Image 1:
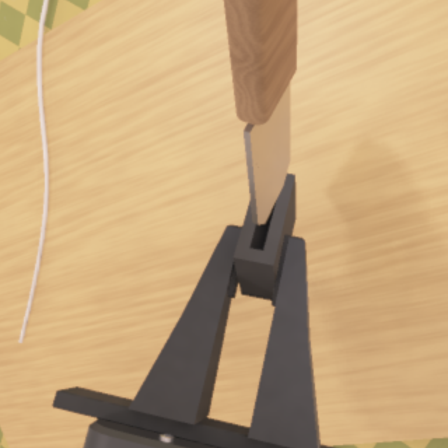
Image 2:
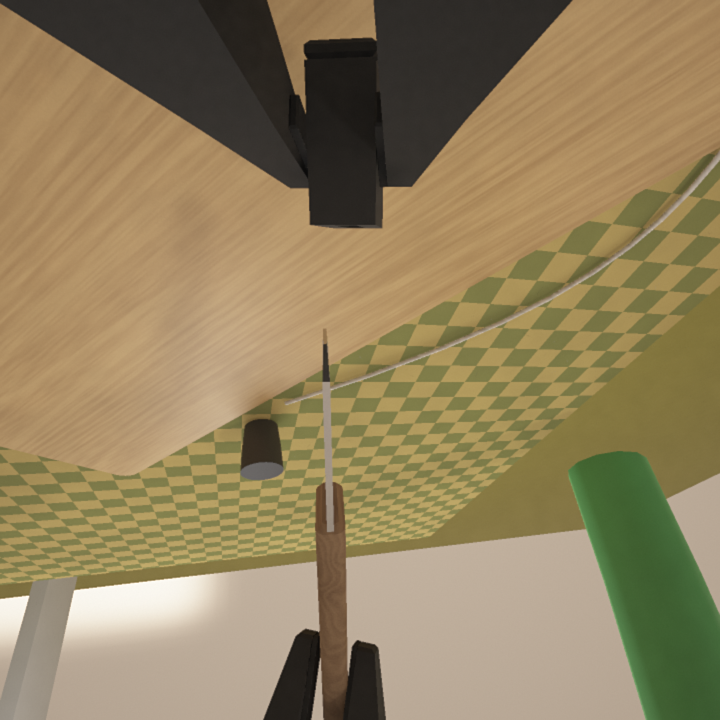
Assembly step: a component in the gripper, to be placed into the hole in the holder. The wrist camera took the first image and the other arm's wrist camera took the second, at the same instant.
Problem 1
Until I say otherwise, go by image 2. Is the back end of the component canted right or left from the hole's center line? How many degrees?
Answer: 0°
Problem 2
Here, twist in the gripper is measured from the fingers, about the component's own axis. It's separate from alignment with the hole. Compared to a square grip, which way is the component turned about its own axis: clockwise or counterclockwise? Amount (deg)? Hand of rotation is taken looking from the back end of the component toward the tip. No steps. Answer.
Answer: clockwise, 19°
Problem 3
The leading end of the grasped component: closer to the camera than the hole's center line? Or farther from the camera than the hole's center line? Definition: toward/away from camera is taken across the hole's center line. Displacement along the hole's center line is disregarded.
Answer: closer
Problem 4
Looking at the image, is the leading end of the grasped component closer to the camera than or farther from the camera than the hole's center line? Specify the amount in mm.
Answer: closer, 10 mm
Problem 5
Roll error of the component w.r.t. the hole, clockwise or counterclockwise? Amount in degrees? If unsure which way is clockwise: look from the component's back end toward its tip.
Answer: clockwise, 10°
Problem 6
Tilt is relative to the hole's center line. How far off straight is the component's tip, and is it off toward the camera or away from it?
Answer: 2°, toward the camera
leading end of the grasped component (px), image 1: x=272, y=203
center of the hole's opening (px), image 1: x=265, y=214
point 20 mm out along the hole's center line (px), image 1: x=263, y=185
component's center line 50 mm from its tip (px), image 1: x=268, y=100
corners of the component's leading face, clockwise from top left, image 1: x=280, y=185, x=283, y=185, x=264, y=223, x=262, y=222
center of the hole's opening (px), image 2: x=352, y=227
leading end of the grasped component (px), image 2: x=324, y=335
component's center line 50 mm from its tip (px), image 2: x=329, y=495
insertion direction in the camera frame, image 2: [0.00, -0.96, -0.28]
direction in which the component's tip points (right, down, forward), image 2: [0.00, -0.95, -0.32]
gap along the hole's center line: 28 mm
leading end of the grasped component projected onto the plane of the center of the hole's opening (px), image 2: x=322, y=226
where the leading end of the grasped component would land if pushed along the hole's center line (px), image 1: x=275, y=242
